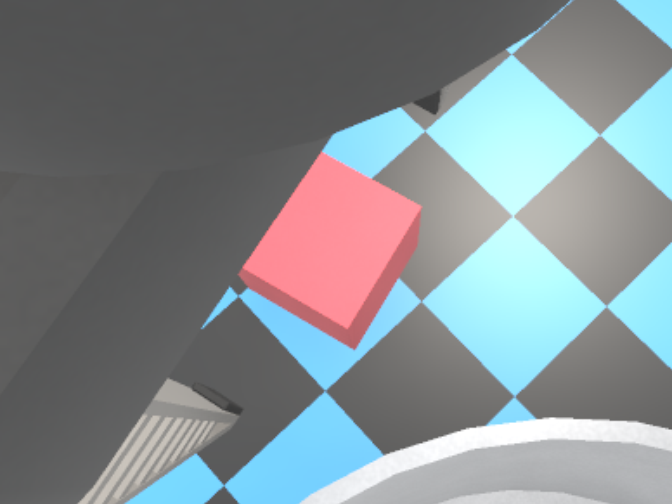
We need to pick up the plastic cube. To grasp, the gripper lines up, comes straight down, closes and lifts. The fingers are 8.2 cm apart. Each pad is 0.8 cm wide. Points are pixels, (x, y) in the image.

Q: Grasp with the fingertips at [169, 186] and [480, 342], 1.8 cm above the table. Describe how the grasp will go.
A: It's held firmly, and lifts cleanly.
